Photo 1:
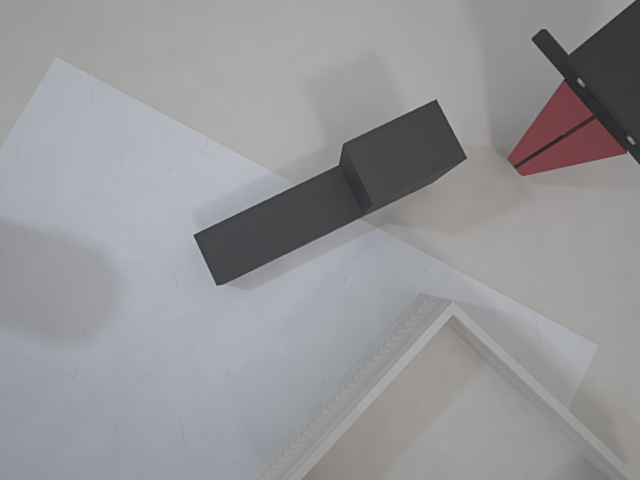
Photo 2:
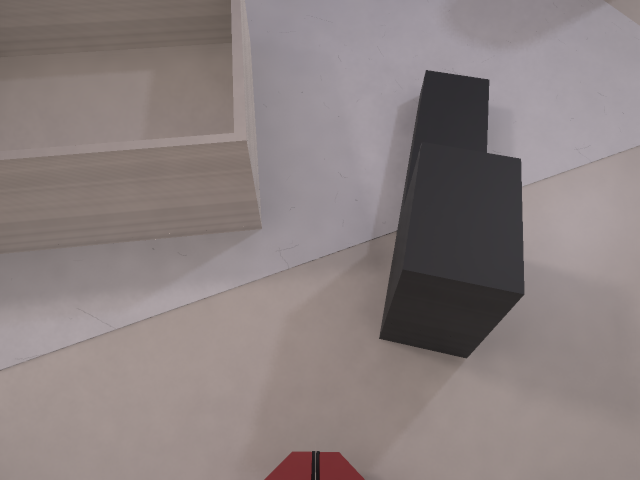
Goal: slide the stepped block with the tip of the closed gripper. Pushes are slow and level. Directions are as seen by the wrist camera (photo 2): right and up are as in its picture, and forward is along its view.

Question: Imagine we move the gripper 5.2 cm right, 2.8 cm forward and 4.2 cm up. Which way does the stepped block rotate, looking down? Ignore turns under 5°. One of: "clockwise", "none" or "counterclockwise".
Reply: counterclockwise

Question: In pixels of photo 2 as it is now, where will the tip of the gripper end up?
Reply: (461, 307)

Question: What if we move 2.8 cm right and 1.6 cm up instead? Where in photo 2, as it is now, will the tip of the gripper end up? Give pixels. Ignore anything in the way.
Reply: (410, 407)
